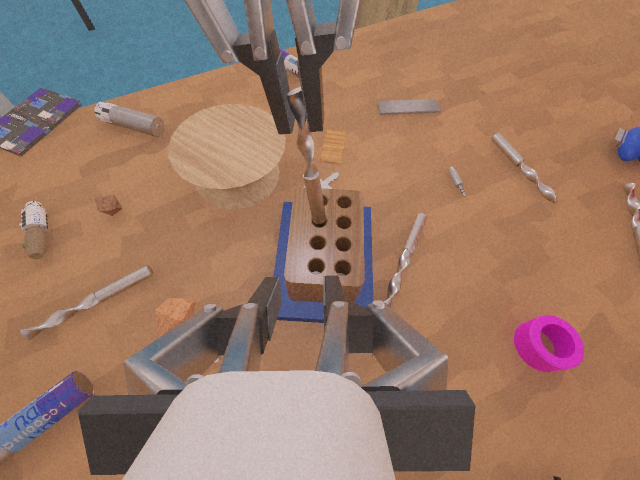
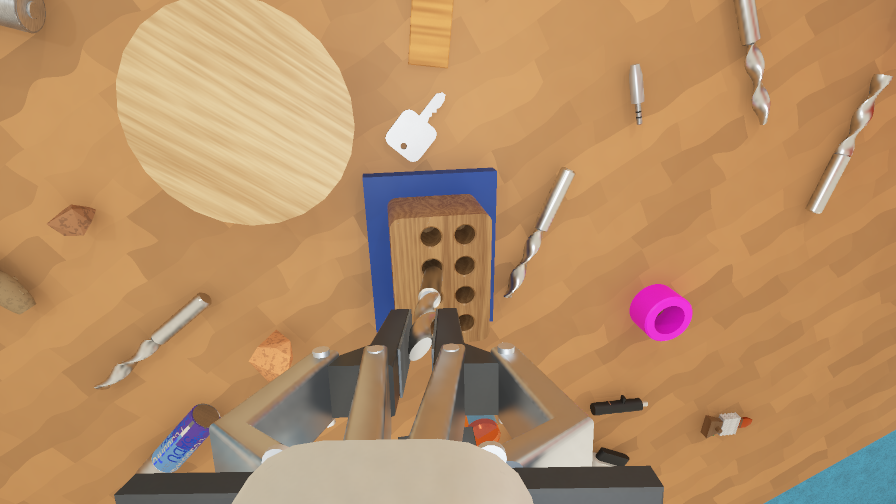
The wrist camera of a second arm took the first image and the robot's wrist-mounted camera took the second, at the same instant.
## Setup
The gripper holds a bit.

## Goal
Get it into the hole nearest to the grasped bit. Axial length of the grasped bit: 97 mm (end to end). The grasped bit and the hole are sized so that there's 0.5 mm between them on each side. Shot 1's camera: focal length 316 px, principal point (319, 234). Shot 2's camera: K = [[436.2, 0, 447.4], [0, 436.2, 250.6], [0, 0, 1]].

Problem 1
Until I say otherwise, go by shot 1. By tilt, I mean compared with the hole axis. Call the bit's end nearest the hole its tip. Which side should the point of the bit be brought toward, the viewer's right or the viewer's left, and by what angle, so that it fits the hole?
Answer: The viewer's left, 9°
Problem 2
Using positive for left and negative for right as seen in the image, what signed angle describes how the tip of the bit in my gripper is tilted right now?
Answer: -9°
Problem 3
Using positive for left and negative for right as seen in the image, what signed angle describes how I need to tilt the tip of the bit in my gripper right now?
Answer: 9°
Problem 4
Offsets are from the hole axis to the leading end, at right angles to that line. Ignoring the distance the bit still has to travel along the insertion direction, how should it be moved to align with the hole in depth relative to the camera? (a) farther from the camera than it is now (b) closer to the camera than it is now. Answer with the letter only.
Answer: a
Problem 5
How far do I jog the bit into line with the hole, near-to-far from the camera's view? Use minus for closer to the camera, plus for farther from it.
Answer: +1.8 mm
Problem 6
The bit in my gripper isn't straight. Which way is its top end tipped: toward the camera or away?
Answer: Away from the camera.
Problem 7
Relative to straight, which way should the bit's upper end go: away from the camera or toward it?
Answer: Its upper end should go toward the camera.
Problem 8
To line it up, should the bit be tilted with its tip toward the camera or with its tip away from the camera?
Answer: Tilt it 11° with its tip away from the camera.
